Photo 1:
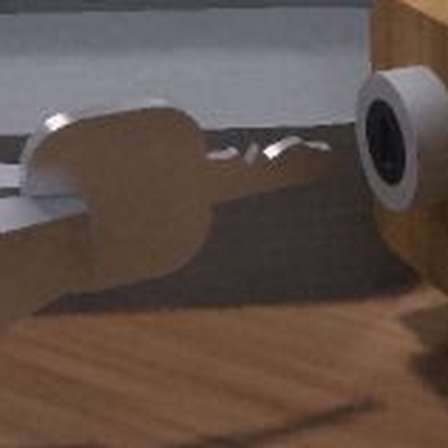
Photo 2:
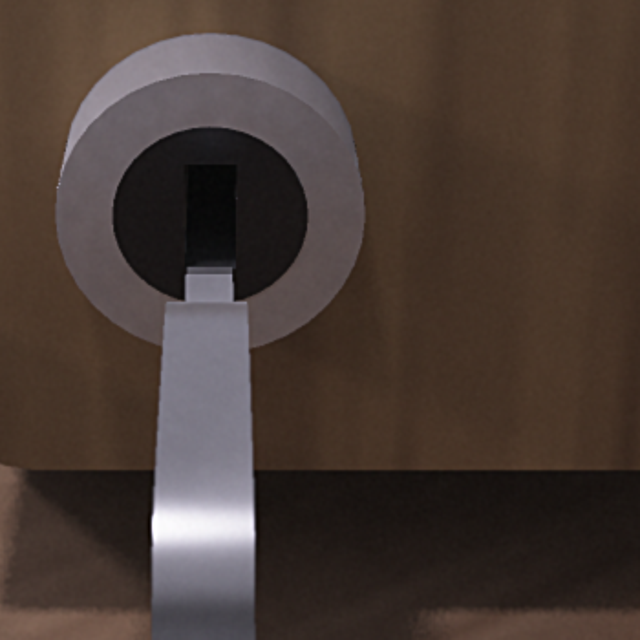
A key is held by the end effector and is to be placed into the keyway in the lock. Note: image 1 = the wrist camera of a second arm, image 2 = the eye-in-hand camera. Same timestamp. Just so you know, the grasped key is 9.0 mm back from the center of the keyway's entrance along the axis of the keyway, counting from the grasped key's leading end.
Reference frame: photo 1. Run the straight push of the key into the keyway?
Yes. It's lined up and straight, so slide it straight in.
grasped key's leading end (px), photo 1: (328, 152)
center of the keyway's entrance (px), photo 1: (385, 142)
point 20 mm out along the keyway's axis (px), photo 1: (255, 168)
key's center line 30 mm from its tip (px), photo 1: (120, 194)
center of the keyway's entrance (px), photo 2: (210, 217)
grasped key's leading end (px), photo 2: (209, 282)
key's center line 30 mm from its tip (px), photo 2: (206, 621)
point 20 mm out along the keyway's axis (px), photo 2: (208, 384)
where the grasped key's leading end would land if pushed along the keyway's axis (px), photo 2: (210, 214)
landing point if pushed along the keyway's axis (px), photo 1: (385, 141)

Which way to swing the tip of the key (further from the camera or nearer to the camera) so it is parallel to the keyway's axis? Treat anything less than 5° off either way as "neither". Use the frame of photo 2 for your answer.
neither

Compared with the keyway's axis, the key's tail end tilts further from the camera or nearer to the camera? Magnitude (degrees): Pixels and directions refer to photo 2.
0°
